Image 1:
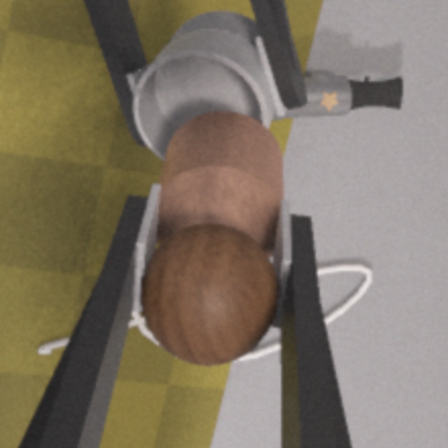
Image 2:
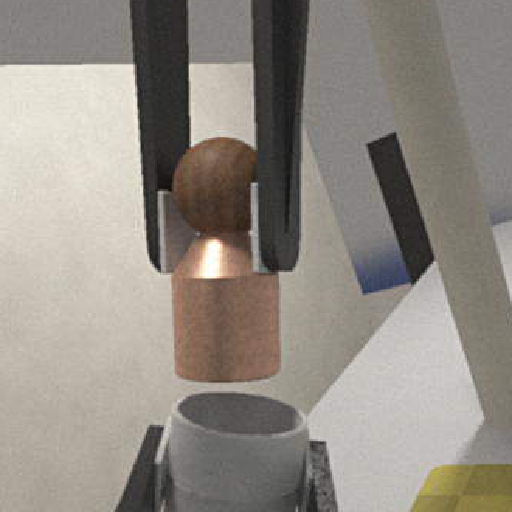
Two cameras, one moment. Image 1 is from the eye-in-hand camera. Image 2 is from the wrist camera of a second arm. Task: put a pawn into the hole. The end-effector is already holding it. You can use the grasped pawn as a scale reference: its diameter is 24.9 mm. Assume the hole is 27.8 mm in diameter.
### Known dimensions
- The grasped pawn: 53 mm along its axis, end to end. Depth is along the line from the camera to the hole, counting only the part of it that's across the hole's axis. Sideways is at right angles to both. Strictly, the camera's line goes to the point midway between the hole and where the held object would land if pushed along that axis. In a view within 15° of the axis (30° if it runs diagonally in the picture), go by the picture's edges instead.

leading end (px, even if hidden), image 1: (224, 162)
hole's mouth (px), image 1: (199, 115)
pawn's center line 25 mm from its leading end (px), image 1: (216, 231)
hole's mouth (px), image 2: (240, 411)
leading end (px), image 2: (227, 372)
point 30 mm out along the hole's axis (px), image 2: (255, 277)
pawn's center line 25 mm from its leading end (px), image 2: (225, 265)
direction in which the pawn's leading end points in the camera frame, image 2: [0.02, 0.99, 0.15]
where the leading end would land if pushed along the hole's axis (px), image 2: (225, 397)
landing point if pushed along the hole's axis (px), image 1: (230, 148)

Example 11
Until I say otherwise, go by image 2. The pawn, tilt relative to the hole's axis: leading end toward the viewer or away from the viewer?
toward

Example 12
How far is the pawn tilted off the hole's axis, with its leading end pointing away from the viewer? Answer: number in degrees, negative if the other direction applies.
-4

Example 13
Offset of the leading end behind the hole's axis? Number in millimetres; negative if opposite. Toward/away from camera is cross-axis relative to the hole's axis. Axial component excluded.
9.3

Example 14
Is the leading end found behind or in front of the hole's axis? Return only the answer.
behind

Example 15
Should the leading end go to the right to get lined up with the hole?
yes

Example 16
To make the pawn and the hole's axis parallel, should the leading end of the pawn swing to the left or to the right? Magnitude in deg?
left, 7°

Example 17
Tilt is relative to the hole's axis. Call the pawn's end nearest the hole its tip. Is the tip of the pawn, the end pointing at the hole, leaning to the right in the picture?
Yes

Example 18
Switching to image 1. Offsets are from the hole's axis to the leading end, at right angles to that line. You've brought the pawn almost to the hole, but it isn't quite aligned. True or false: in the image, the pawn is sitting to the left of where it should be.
False

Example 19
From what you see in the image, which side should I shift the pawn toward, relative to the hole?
The left
